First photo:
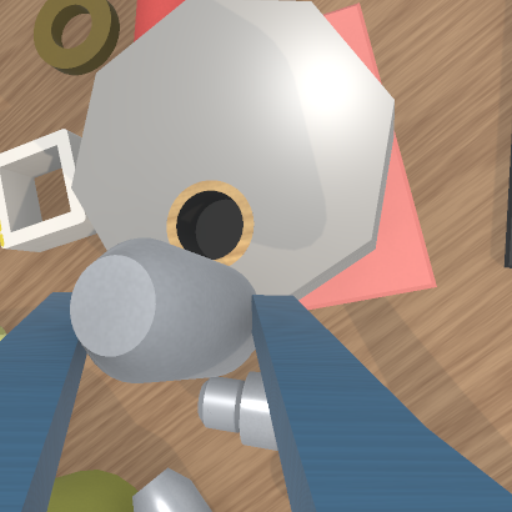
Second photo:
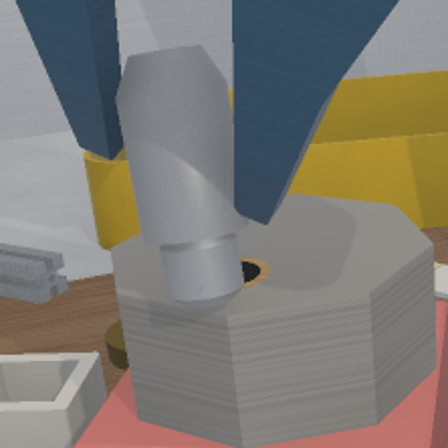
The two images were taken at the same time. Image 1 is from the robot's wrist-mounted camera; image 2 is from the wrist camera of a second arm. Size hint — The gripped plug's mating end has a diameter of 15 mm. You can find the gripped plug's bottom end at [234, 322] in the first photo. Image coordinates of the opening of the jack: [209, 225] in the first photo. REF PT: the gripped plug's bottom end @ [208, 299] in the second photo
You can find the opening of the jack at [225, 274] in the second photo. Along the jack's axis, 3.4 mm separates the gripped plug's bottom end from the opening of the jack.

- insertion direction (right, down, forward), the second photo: [0.09, 0.90, 0.42]
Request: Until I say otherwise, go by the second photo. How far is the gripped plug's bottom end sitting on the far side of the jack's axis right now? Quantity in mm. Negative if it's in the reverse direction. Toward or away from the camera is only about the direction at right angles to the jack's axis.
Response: -21.1
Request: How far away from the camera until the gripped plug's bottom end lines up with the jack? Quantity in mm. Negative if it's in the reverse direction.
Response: 21.1
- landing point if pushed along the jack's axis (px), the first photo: [238, 321]
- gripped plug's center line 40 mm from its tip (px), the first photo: [138, 308]
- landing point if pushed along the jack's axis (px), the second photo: [210, 315]
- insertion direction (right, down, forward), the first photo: [0.33, 0.16, 0.93]
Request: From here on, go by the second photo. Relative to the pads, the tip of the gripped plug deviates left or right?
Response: right
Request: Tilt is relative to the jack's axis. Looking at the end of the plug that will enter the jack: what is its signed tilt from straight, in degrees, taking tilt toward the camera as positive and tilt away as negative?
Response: 8°
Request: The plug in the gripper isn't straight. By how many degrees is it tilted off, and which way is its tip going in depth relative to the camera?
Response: 8°, tip toward the camera
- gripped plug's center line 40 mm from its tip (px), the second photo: [172, 92]
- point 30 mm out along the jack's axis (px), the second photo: [208, 137]
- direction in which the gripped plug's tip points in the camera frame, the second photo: [0.15, 0.94, 0.30]
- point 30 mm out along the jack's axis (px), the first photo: [158, 207]
